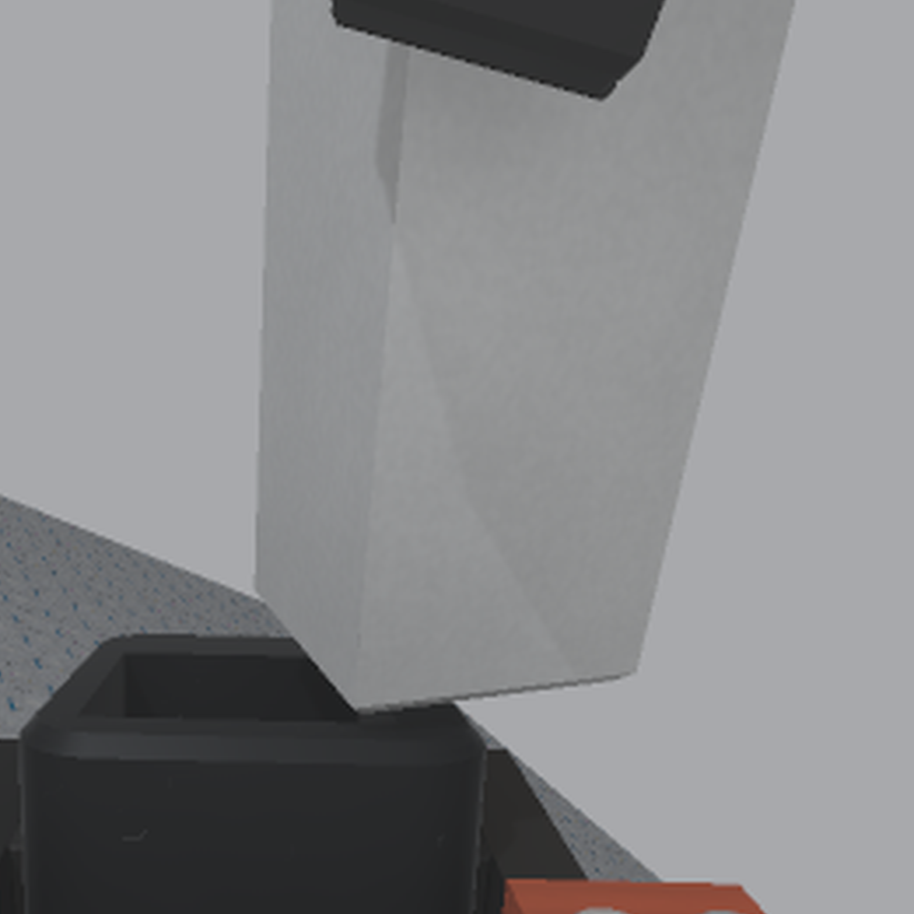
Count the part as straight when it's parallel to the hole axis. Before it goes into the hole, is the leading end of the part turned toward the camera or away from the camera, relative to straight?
away

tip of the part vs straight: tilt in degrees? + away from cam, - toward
+13.3°

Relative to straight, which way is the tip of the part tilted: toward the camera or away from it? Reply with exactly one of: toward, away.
away

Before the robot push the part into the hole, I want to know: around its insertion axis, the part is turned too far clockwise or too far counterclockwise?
Too far counterclockwise

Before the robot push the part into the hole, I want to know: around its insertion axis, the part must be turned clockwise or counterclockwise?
Clockwise

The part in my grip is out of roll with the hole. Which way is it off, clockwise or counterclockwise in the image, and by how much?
Counterclockwise, by 17.7°.

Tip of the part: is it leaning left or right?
Left.

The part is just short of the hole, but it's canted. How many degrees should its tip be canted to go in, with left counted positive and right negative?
-1.5°

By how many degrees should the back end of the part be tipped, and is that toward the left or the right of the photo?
1.5°, toward the left.

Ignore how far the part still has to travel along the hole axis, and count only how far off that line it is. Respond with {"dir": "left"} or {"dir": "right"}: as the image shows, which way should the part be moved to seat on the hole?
{"dir": "left"}

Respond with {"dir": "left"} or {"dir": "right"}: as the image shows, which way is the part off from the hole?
{"dir": "right"}

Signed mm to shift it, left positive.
16 mm
